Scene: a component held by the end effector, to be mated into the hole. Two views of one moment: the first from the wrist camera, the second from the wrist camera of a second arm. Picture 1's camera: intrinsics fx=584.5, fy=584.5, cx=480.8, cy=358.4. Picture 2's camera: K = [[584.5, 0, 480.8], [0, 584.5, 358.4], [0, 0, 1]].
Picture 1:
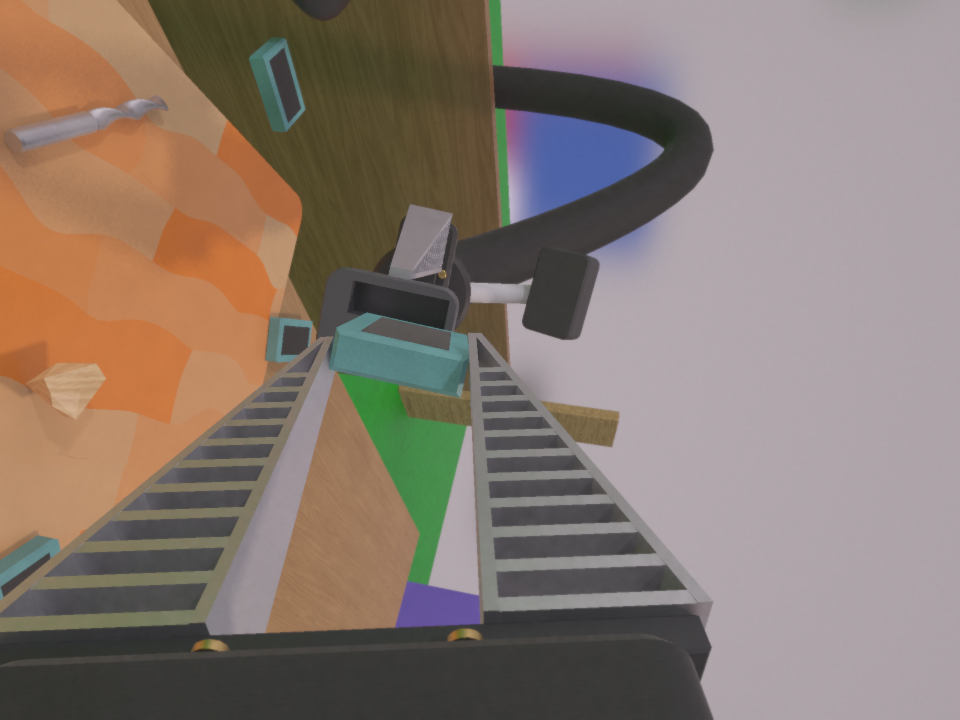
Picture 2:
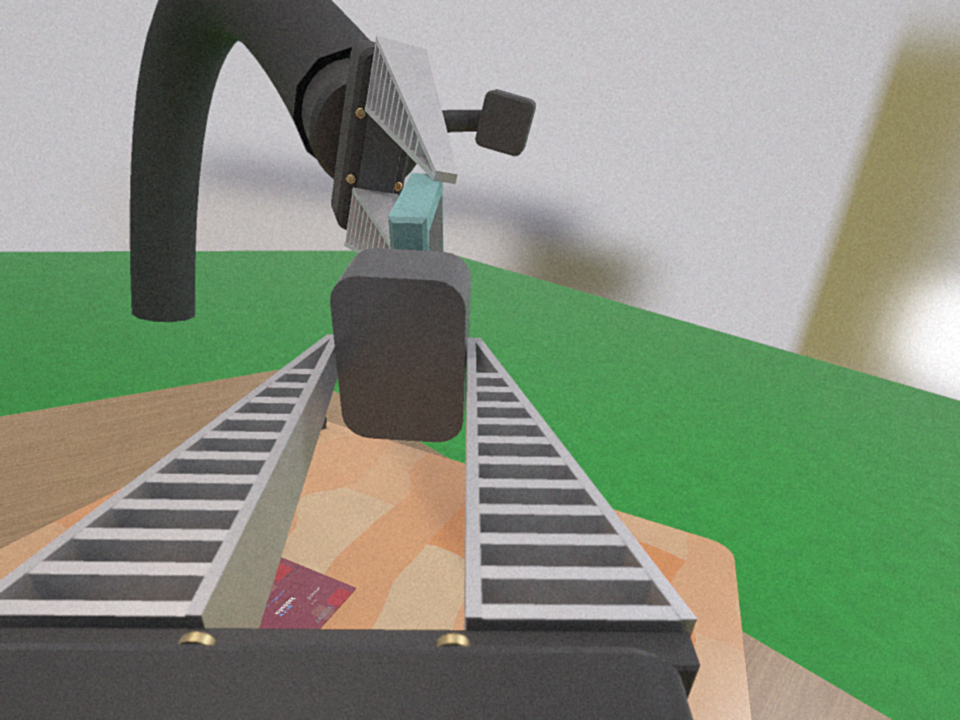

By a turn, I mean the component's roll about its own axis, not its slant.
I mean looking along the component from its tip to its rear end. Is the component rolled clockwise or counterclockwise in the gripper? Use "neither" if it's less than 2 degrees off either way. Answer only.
counterclockwise
